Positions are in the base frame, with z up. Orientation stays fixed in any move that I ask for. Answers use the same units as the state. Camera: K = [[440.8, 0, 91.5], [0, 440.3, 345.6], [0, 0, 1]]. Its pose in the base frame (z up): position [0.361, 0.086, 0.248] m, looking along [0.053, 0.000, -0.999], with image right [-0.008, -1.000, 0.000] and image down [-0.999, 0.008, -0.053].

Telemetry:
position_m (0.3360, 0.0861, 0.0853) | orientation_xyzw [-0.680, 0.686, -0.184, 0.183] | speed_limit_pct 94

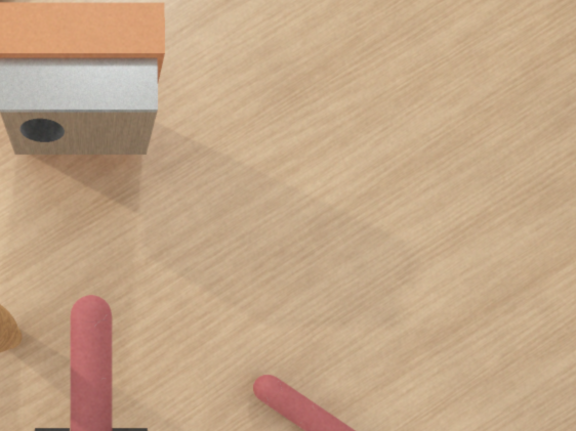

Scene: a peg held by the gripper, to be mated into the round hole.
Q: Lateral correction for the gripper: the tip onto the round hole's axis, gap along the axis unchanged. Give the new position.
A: (0.3362, 0.1074, 0.0593)
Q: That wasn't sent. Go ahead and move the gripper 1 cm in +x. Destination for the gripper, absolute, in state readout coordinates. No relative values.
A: (0.3460, 0.0861, 0.0853)
